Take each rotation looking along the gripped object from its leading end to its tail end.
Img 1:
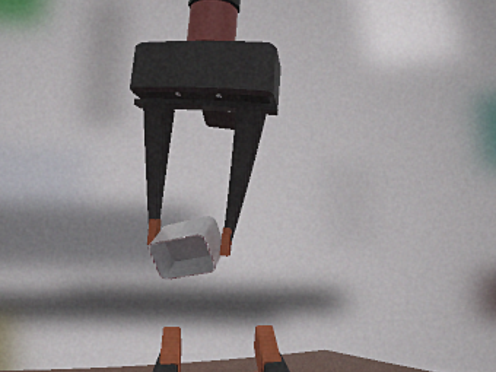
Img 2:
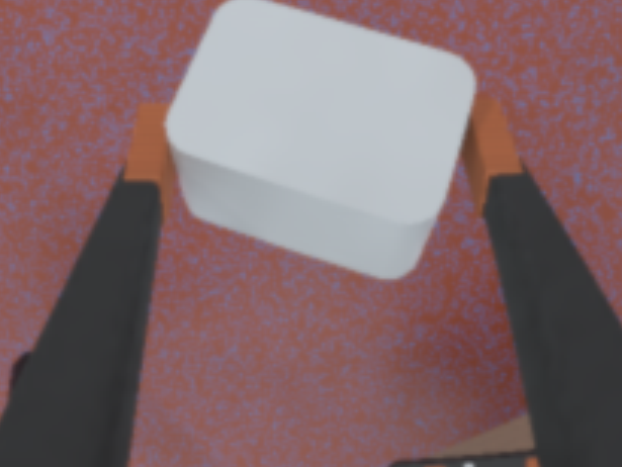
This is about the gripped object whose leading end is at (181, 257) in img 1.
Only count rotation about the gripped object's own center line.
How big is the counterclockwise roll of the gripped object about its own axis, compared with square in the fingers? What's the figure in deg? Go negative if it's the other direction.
20

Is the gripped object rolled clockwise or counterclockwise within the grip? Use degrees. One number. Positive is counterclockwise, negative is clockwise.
20
